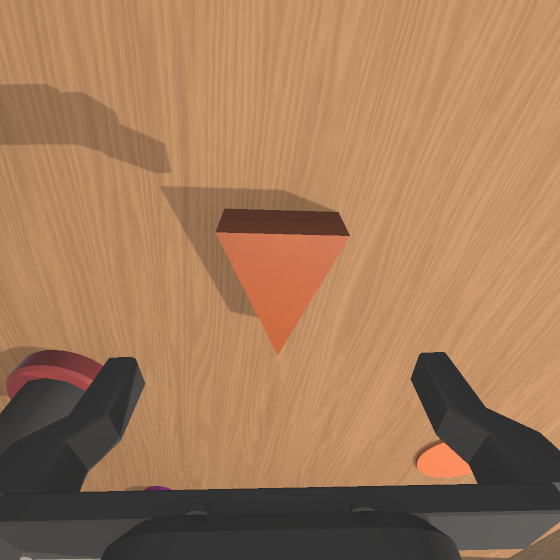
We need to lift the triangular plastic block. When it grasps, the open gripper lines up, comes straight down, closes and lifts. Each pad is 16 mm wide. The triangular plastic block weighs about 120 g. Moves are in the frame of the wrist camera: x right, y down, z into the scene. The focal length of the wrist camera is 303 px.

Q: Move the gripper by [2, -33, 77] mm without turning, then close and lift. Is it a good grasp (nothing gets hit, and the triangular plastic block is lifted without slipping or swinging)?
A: Yes.

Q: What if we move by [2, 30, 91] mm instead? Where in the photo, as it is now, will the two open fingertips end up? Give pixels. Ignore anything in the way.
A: [206, 375] and [357, 372]

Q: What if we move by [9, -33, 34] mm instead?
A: [192, 281] and [402, 278]

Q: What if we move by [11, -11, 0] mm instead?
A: [170, 342] and [444, 338]

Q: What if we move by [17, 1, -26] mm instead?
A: [160, 405] and [517, 399]

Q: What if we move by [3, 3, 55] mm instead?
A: [193, 346] and [376, 343]

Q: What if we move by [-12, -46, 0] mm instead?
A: [107, 244] and [381, 240]
